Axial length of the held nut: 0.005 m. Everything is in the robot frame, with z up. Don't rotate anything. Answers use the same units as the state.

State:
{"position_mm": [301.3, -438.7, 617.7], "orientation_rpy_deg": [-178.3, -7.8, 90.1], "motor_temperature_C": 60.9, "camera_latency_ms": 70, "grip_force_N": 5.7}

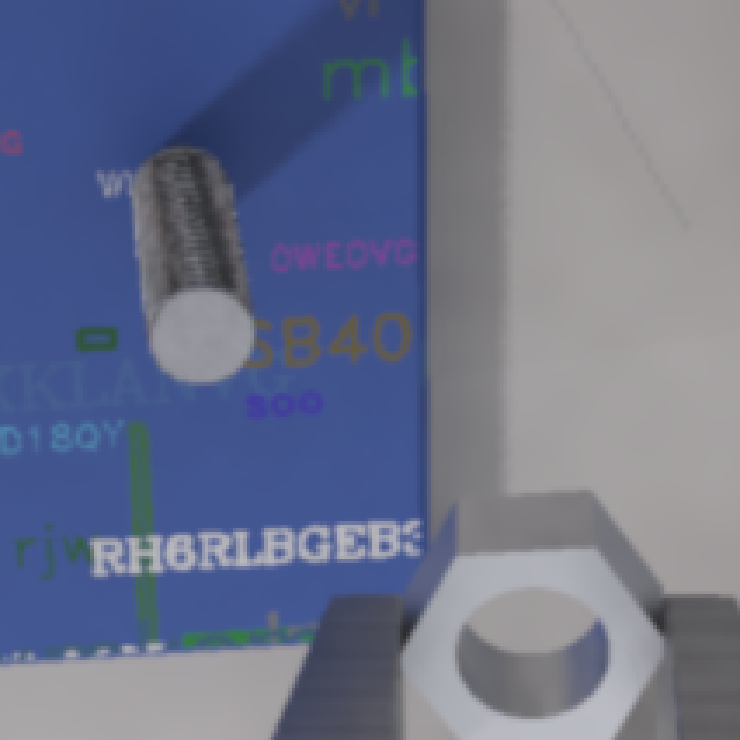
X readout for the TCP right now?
301.3 mm

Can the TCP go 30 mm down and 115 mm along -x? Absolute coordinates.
[186.3, -438.7, 587.7]
